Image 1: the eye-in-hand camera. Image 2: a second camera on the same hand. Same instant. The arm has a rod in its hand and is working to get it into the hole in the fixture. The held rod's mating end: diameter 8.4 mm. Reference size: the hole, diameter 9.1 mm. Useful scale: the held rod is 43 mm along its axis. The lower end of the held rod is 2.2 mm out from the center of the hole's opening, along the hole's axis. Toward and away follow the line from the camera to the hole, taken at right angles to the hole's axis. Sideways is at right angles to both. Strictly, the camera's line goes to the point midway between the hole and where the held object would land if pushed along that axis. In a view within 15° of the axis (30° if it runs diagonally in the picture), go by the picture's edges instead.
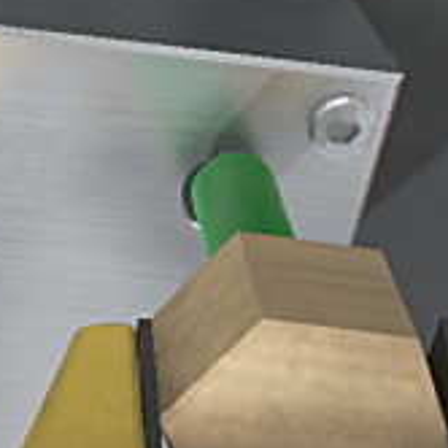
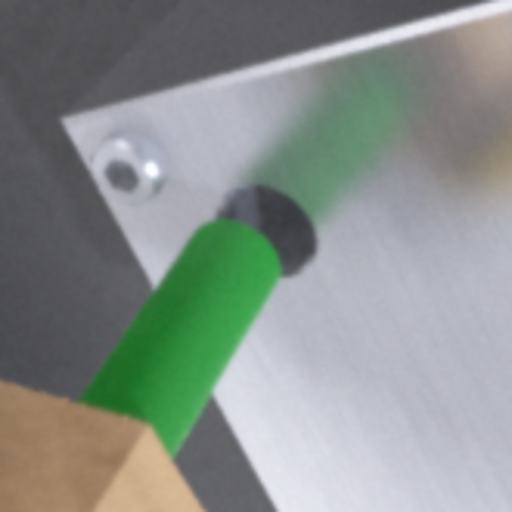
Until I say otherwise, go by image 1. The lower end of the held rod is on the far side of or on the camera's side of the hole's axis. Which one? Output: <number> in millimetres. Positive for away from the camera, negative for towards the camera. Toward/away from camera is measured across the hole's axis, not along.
-2

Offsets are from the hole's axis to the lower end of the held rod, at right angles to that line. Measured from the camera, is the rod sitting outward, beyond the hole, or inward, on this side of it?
Inward

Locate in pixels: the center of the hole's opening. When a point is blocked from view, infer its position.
(227, 194)

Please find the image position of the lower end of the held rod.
(232, 186)

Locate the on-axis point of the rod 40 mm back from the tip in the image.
(301, 422)

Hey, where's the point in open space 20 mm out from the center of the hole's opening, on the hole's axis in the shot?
(268, 297)

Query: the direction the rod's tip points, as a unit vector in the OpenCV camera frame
[0.00, -0.49, 0.87]

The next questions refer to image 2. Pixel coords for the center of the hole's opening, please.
(266, 231)

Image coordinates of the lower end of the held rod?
(238, 253)

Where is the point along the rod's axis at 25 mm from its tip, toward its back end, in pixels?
(101, 467)

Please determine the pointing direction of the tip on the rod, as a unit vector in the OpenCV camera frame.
[0.29, -0.44, 0.85]

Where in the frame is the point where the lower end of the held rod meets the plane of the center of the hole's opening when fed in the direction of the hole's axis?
(249, 238)

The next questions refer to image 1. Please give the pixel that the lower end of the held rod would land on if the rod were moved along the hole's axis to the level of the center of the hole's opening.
(228, 176)

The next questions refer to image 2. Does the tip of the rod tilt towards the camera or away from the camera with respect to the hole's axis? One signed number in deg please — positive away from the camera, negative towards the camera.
-1
